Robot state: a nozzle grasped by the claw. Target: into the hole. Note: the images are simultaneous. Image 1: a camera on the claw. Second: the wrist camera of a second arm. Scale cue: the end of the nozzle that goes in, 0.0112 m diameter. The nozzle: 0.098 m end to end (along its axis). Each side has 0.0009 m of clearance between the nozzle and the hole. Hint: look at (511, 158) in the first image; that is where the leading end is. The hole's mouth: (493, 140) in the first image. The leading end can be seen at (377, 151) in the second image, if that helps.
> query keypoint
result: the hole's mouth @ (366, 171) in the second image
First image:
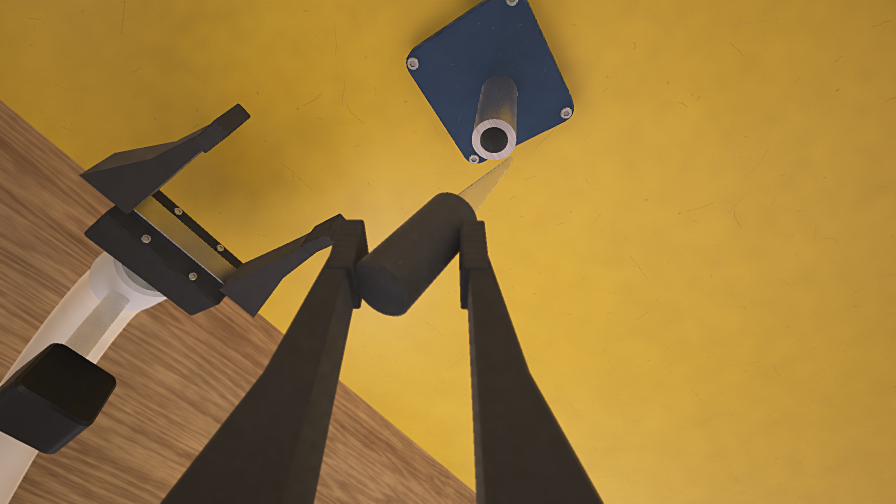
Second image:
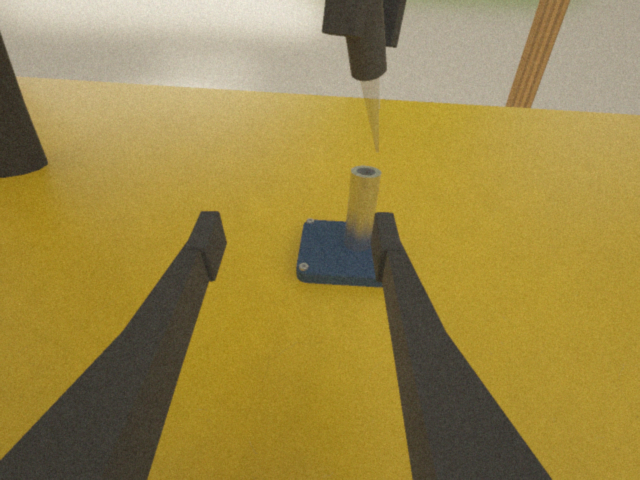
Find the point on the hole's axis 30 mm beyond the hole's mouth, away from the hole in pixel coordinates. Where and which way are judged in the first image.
(490, 173)

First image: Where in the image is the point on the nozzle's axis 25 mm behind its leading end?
(487, 182)

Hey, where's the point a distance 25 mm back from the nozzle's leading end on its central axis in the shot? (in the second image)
(373, 118)

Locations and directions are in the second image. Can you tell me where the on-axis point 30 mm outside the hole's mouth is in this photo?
(371, 126)

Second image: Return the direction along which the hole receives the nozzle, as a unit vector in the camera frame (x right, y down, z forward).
[-0.05, 0.83, 0.55]

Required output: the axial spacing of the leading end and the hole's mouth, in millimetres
12

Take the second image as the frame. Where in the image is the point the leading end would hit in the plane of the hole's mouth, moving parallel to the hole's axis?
(375, 168)

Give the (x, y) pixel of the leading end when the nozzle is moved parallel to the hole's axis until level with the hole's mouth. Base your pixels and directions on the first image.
(512, 146)

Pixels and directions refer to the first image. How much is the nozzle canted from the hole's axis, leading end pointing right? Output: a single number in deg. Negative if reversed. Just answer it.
22

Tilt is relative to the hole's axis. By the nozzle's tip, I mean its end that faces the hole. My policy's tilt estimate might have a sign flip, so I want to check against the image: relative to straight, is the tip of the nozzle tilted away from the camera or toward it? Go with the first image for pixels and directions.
The tip is tilted away from the camera.

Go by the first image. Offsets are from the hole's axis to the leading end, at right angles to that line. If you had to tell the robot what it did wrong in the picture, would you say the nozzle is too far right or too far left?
I'd say it's too far right.

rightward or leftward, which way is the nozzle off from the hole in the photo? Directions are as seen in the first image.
rightward

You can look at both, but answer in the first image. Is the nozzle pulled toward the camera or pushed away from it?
pushed

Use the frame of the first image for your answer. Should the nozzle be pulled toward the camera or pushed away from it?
pulled

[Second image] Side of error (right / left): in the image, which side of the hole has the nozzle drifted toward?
Right
